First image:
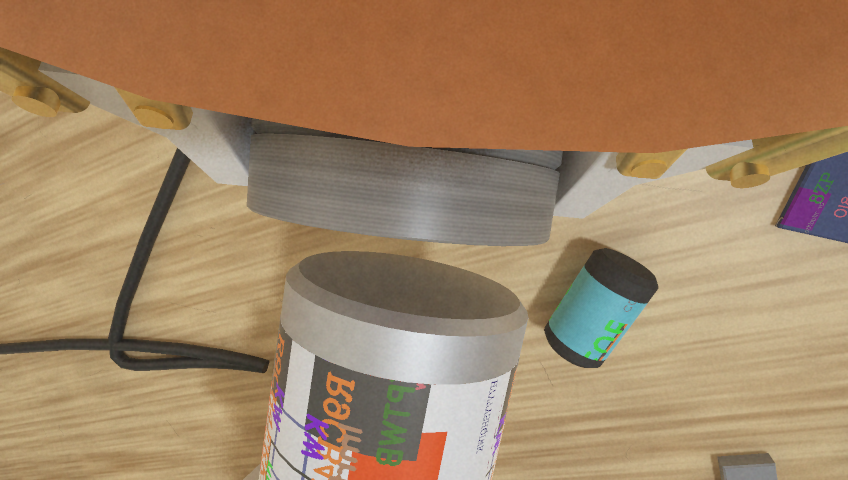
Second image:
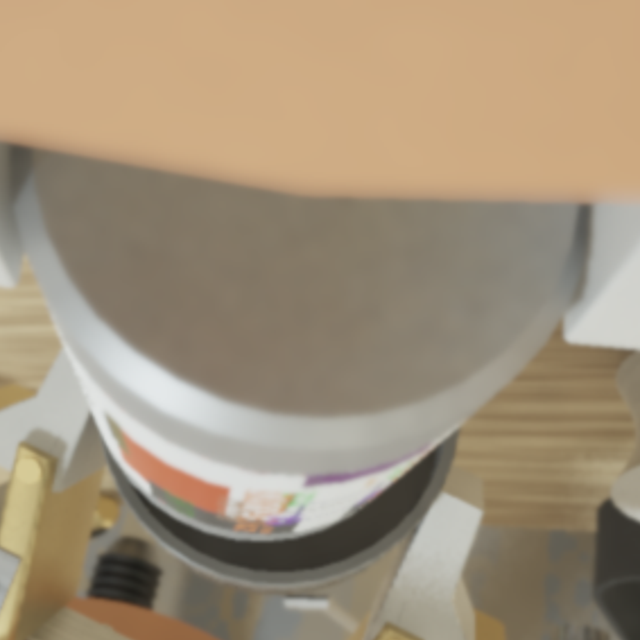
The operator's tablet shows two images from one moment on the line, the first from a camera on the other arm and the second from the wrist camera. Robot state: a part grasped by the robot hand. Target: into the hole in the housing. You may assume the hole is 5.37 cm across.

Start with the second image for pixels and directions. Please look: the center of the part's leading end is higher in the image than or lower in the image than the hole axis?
higher
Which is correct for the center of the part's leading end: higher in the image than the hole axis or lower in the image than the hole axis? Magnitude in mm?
higher, 0.7 mm
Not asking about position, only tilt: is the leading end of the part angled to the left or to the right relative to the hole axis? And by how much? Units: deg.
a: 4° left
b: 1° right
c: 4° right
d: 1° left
a
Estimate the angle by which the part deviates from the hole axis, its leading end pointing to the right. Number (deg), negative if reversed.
-4
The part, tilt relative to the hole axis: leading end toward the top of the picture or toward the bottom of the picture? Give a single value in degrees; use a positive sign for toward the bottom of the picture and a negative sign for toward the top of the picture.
0
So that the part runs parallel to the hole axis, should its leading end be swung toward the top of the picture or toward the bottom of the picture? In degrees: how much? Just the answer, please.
0°
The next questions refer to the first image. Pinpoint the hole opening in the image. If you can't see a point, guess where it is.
(401, 220)
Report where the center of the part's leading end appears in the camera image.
(411, 278)
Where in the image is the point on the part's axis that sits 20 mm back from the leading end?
(394, 368)
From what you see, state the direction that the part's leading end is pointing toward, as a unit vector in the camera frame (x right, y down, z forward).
[0.18, -0.97, -0.15]
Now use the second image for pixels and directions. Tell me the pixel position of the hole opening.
(281, 401)
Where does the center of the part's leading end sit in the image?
(260, 377)
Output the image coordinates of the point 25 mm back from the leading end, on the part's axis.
(274, 321)
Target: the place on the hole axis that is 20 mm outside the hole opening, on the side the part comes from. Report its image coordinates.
(284, 365)
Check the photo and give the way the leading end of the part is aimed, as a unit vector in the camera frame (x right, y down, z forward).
[-0.13, 0.25, 0.96]
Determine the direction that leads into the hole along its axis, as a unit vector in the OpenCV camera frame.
[-0.06, 0.25, 0.97]
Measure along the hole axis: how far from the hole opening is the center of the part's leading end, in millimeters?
11.5 mm
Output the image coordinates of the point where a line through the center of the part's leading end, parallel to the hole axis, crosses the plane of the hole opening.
(260, 397)
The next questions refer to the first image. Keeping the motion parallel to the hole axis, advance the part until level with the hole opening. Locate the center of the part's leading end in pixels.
(417, 222)
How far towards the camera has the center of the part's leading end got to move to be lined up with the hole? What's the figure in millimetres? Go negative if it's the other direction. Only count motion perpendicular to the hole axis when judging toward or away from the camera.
-0.8
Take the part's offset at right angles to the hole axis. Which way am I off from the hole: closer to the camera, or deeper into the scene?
Closer to the camera.
